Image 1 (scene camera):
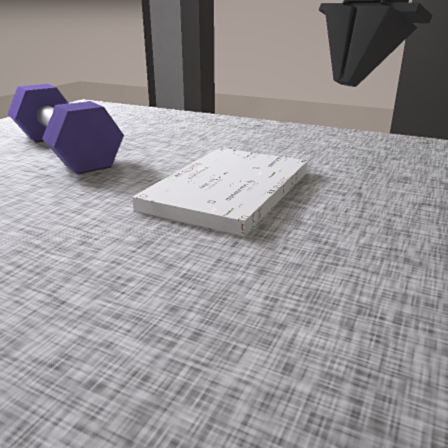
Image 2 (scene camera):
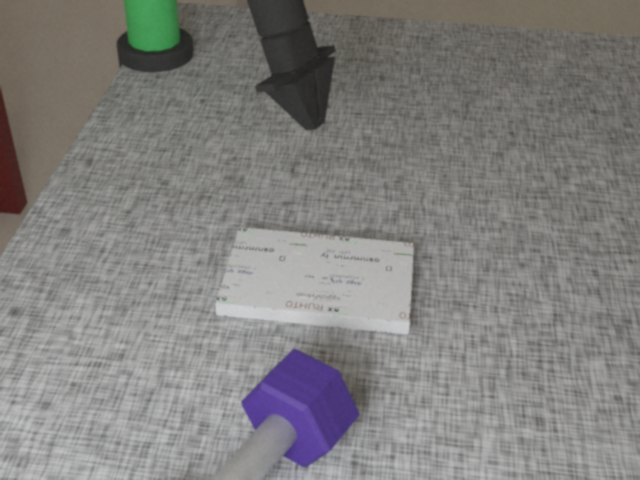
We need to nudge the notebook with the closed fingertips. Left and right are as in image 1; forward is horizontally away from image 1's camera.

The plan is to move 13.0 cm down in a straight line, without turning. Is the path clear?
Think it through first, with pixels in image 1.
Path of the gripper's tip: (344, 84) to (326, 235)
Height above the table: 9.7 cm to -3.3 cm
After 9.6 cm, a finger hits the table at (335, 201).
Answer: No
